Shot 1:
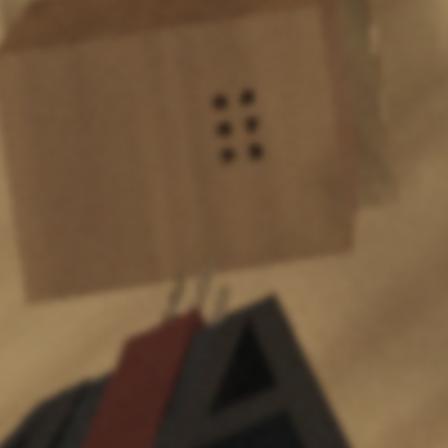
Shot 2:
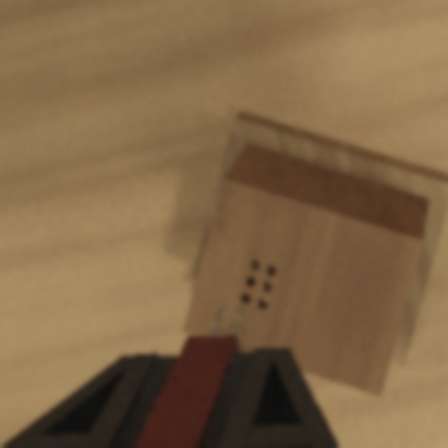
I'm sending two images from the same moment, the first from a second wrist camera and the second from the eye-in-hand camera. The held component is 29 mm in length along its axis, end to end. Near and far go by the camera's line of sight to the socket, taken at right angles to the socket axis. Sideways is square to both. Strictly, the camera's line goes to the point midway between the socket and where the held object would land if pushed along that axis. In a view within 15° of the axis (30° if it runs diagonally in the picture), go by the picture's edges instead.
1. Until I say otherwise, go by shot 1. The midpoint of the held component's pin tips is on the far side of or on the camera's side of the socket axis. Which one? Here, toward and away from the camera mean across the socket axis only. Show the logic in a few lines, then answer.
Shot 1: tip at [211, 296], socket at [237, 127]
Shot 2: tip at [232, 328], socket at [258, 284]
Let g be the gap along the axis, d the offset away from shot 1's camera, and s the offset to the right in shot 1
s ≈ 1.8 mm
In shot 1 it looks 12.0 mm out along the axis: 0.49 g + 0.87 d - 0.01 s = 12.0
In shot 2 it looks 5.4 mm out along the axis: 0.56 g - 0.81 d - 0.2 s = 5.4
Solving: g = 16.7 mm, d = 4.4 mm
=> far side
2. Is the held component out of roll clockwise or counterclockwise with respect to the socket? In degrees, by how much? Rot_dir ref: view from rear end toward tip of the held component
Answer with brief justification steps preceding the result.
Across its tip, its midline runs from [193, 305] to [229, 288]
Matched to the socket, that would run from [191, 299] to [231, 294]
So it's rolled about 18° counterclockwise
=> counterclockwise, 18°
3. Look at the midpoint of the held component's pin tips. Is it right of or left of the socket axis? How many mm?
right, 1.8 mm
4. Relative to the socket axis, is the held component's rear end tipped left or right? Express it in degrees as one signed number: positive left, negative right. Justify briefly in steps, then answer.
Tip at [211, 296]
10 mm back along its center line: [180, 391]
If it were straight, that would be at [186, 387]
The difference has a component of 4.3 px left
At about 13.67 px/mm, that's 4.3 / 13.67 = 0.3 mm
Its rear end leans asin(0.3 / 10) = 2° that way, so its tip points right
=> 2
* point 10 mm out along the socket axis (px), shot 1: [218, 190]
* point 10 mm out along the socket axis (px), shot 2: [237, 329]
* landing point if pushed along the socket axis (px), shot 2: [267, 253]
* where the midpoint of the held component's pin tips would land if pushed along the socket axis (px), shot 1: [243, 177]
